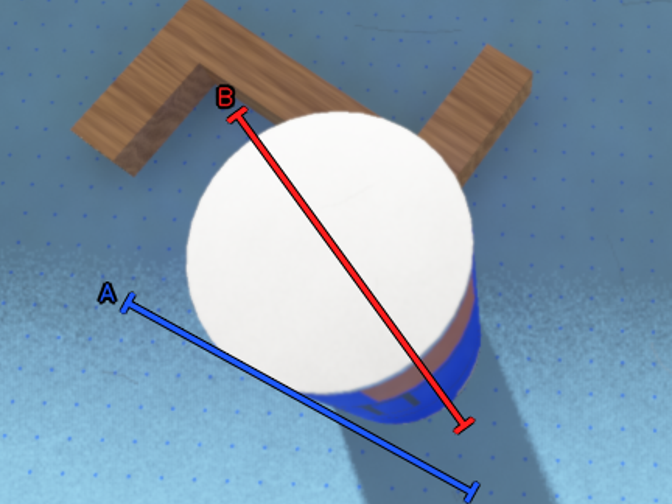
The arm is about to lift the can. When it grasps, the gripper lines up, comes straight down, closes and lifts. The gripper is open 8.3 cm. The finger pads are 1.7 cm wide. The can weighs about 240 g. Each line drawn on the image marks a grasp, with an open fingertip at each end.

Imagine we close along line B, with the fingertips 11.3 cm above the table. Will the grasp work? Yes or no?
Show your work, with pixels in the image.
Open fingertips: (237, 114) and (464, 425)
Way in: clear.
The fingers overlap it by 2.1 cm from their tips.
Width at the pads: 5.2 cm
Once gripped, the pads press on it head-on.
Weight: about 240 g
Center of mass: (374, 304), 0.1 cm horizontally from the middle of where it's gripped
The pads can hold that.
Answer: Yes
